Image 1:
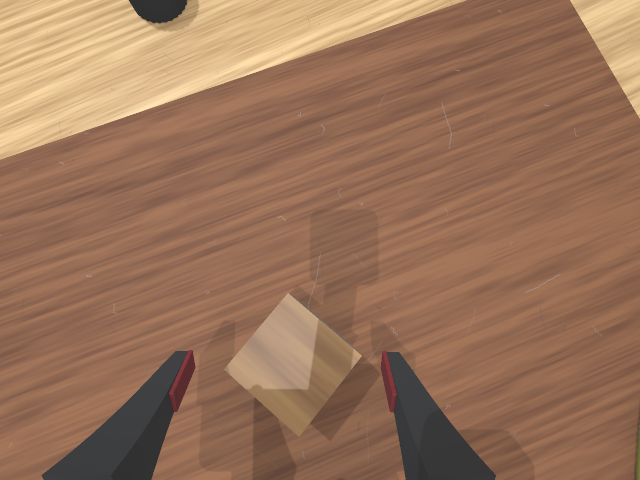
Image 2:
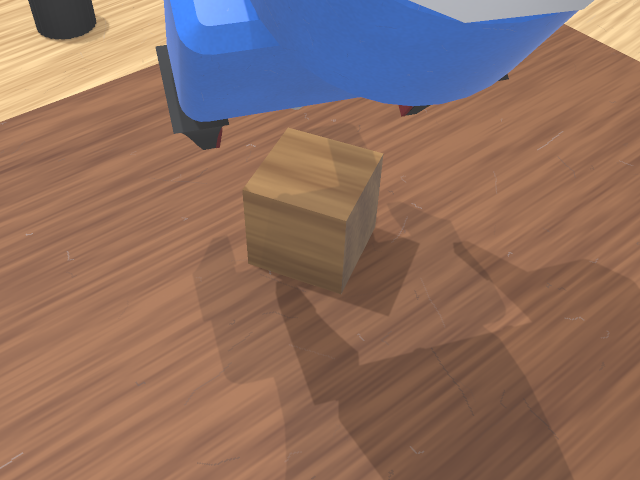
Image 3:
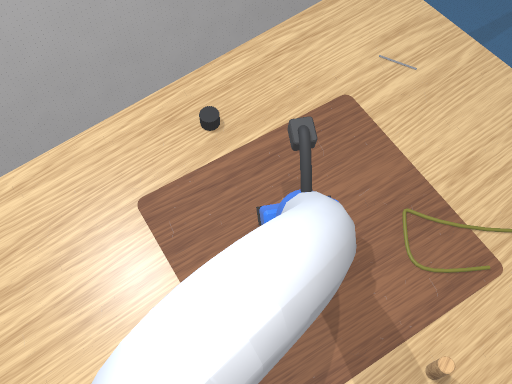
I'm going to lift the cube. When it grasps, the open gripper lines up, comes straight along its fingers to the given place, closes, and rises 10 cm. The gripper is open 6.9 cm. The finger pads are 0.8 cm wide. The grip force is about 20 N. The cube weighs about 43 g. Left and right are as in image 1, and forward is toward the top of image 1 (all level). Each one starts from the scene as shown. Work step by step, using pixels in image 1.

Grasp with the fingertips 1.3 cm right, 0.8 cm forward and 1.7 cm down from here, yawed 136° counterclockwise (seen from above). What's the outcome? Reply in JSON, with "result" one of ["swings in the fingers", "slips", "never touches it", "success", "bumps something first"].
Open fingertips: (265, 277) and (383, 394)
Their height above the table: 4.5 cm
Way in: clear.
Between the pads: nothing. They close 0.1 cm short of it.
Answer: {"result": "never touches it"}

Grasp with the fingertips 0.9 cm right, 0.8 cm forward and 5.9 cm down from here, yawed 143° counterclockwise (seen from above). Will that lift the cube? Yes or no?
Open fingertips: (263, 287) and (366, 367)
Their height above the table: 0.3 cm
Way in: clear.
The fingers overlap it by 1.7 cm from their tips.
Width at the pads: 4.1 cm
Once gripped, the pads press on it head-on.
Weight: about 43 g
Center of mass: (295, 356)
The pads can hold that.
Answer: Yes

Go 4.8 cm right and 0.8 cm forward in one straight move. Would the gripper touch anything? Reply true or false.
Path of the gripper's tip: (288, 358) to (416, 336)
Height above the table: 6.2 cm to 6.2 cm
Nothing is in the way.
Answer: false

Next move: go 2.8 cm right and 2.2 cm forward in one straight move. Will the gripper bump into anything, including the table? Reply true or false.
Path of the gripper's tip: (288, 358) to (361, 297)
Height above the table: 6.2 cm to 6.2 cm
Nothing is in the way.
Answer: false

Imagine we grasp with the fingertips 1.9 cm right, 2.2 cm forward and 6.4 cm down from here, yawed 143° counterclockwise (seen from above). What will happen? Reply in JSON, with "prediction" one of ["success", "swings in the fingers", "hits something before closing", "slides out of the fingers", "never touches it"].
Open fingertips: (283, 263) and (382, 339)
Their height above the table: -0.2 cm
Way in: a finger hits the table at (390, 331).
Answer: {"prediction": "hits something before closing"}
